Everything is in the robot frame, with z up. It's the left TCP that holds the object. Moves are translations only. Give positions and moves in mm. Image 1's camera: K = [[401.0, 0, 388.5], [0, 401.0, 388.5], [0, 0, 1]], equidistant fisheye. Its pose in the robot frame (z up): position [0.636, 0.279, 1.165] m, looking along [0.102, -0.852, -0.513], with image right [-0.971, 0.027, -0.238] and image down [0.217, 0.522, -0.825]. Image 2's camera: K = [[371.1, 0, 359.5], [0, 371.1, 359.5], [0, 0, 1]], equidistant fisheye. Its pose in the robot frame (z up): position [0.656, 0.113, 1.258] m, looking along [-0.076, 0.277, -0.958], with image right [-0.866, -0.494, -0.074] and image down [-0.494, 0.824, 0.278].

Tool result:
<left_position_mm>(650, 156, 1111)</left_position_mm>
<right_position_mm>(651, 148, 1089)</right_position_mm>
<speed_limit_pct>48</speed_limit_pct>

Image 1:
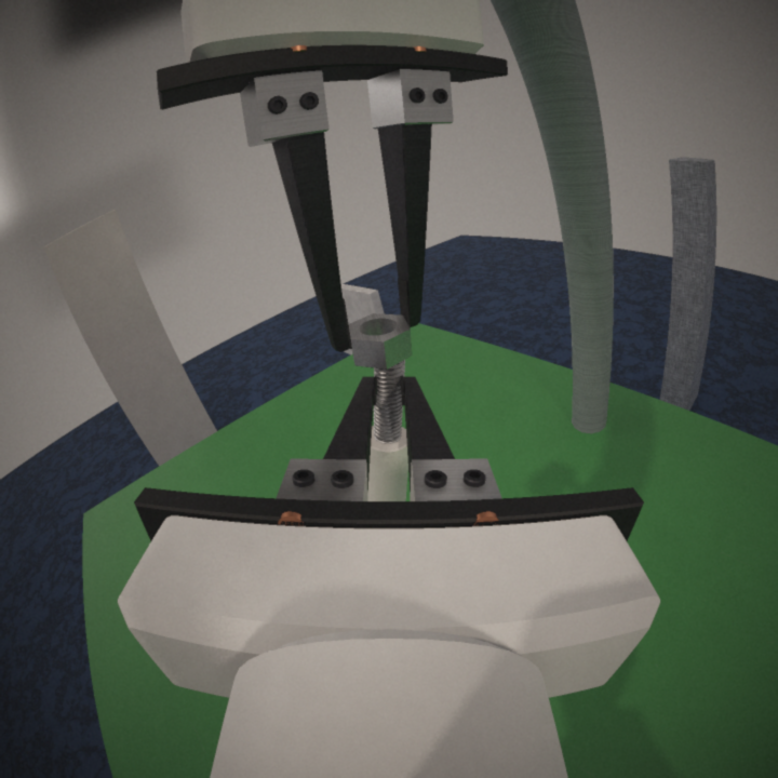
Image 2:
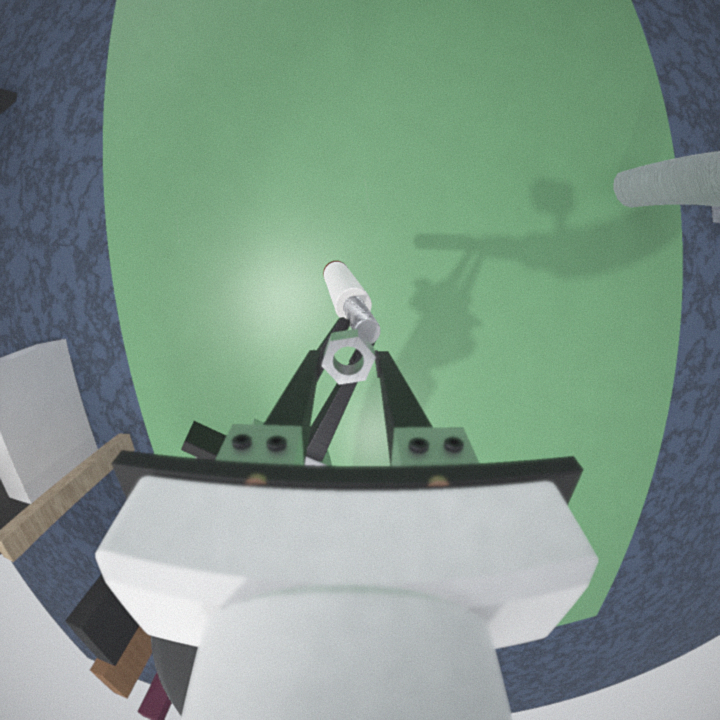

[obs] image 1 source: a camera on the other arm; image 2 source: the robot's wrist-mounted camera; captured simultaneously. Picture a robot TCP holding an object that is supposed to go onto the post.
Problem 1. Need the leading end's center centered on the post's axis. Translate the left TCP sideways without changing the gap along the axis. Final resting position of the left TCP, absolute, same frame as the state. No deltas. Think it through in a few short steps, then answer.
Now at (650, 156, 1111)
Move by (-3, -11, -1)
x: 650 - 3 = 647
y: 156 - 11 = 145
z: 1111 - 1 = 1110
So: (647, 145, 1110)
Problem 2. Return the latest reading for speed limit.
48%
